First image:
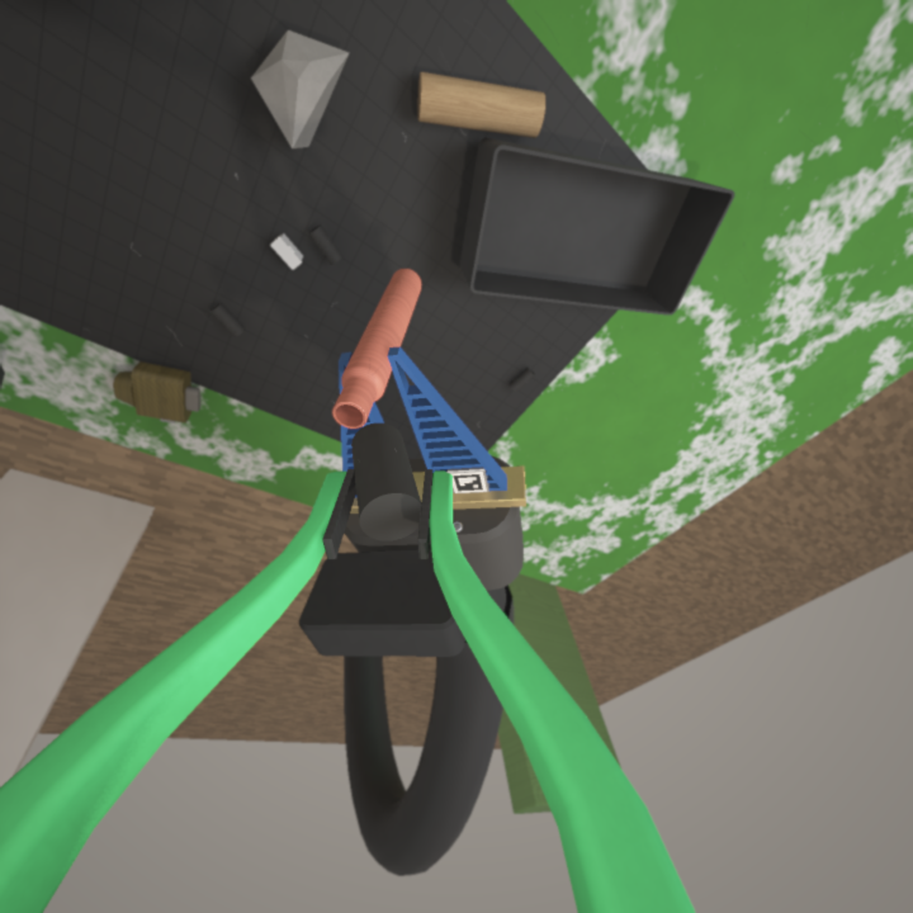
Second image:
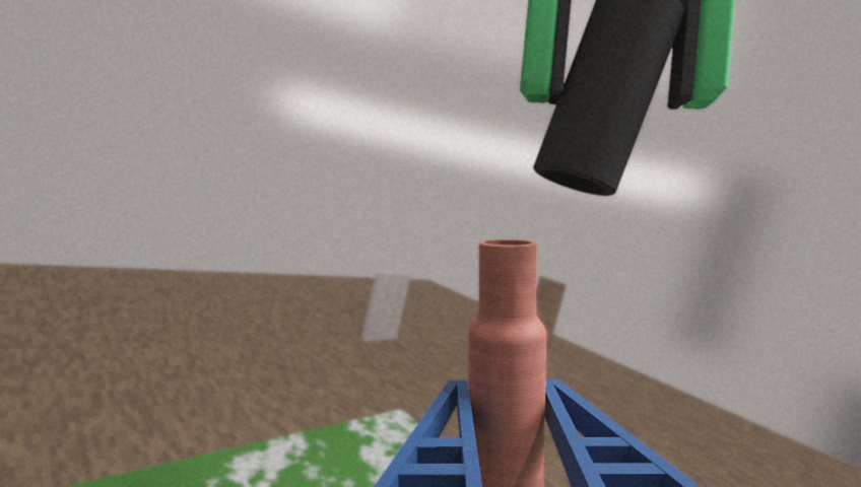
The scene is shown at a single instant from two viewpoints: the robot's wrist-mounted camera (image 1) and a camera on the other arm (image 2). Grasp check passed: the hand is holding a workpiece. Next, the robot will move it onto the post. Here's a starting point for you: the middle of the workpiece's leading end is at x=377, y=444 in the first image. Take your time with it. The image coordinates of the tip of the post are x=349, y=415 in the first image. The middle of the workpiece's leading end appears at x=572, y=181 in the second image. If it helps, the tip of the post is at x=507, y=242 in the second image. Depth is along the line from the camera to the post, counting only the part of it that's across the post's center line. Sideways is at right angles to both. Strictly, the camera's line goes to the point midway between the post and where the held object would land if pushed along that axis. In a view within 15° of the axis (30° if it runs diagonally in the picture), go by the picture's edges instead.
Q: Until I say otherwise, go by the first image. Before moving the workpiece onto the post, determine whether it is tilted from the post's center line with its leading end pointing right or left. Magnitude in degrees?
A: Left, 14.5°
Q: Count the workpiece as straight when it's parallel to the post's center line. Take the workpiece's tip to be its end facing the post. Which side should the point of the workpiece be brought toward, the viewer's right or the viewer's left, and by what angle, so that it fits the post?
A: The viewer's right, 14.5°
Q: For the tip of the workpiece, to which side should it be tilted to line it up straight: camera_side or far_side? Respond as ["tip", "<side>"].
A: ["tip", "camera_side"]
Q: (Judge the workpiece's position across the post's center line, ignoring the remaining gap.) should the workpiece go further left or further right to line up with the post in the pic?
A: further left
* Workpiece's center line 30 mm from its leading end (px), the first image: x=392, y=516
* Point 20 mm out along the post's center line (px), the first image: x=329, y=463
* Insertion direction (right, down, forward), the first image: [0.08, -0.69, 0.71]
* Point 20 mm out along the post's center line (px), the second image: x=508, y=128
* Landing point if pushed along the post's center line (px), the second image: x=570, y=243
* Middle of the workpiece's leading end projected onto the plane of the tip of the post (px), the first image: x=385, y=420
